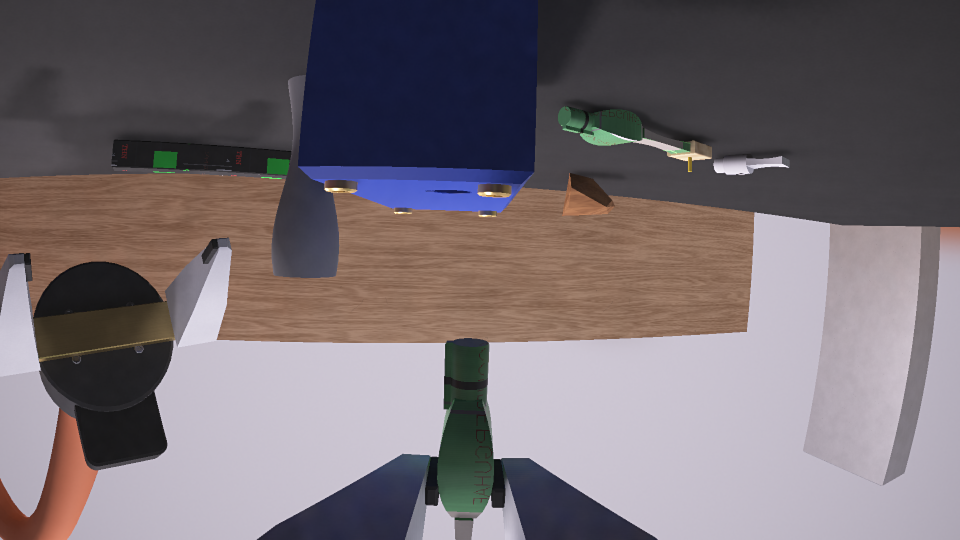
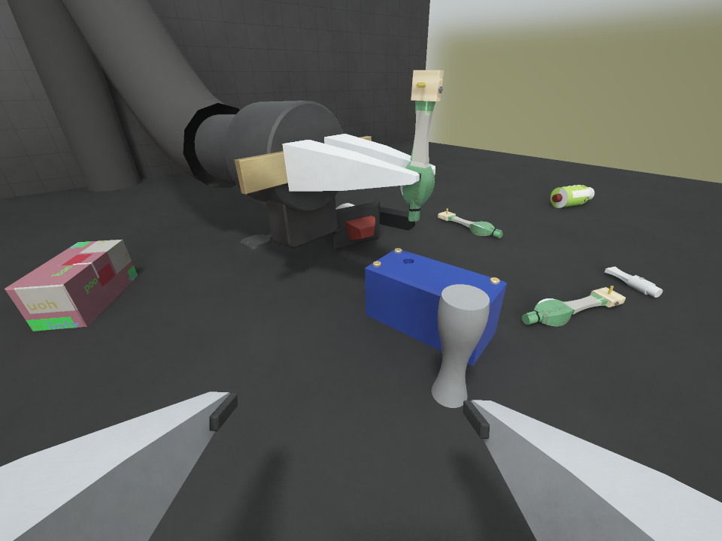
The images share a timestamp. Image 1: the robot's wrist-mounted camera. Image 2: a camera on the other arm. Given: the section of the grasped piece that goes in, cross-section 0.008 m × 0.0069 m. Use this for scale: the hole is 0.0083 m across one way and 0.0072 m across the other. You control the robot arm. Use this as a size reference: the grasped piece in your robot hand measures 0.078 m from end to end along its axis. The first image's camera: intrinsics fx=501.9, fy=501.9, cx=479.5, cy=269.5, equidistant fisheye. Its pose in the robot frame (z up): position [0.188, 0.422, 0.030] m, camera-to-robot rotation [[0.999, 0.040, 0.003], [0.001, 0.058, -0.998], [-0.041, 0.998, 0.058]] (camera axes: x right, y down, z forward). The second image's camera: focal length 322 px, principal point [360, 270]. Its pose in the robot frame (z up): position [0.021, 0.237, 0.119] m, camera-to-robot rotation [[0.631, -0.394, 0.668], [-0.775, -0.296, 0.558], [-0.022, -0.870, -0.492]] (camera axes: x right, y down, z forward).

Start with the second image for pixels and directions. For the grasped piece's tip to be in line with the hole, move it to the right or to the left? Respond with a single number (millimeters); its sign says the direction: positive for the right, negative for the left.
-2

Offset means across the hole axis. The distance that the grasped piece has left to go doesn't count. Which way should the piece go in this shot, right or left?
It should go left.

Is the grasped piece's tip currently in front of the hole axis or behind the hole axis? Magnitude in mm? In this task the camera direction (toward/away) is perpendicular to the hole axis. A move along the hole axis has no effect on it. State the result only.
4 mm behind

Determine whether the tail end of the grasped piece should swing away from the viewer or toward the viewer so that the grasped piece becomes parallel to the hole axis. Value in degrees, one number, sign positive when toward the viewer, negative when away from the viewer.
-1

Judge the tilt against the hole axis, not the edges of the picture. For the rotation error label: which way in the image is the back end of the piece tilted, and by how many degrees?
Right, 2°

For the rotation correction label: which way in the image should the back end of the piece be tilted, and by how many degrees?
Left, 2°

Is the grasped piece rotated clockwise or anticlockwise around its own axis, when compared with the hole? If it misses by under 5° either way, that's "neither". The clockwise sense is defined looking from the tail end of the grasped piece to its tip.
neither
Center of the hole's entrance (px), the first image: [452, 192]
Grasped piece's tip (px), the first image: [470, 342]
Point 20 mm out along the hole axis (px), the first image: [448, 302]
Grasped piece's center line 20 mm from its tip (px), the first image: [466, 442]
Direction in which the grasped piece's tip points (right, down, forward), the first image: [0.04, -0.99, -0.10]
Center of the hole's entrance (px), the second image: [408, 260]
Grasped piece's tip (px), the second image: [413, 219]
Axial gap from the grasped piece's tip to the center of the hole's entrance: 27 mm
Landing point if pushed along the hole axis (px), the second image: [411, 258]
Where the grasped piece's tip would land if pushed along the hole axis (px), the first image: [476, 192]
